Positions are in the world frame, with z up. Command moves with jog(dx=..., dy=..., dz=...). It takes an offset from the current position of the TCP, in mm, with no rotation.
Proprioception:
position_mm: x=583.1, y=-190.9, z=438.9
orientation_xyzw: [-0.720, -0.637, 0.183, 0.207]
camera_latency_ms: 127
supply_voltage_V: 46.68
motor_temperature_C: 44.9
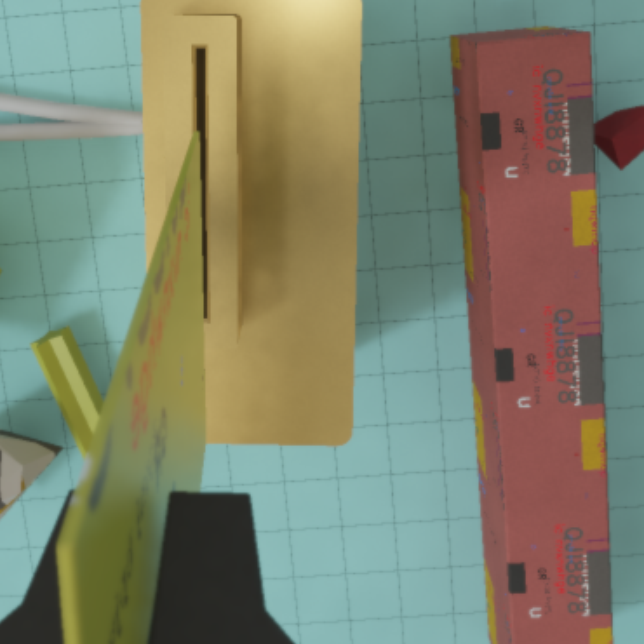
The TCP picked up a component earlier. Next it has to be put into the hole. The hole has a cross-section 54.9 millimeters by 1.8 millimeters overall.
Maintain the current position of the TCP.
jog(dx=0.0, dy=0.0, dz=0.0)
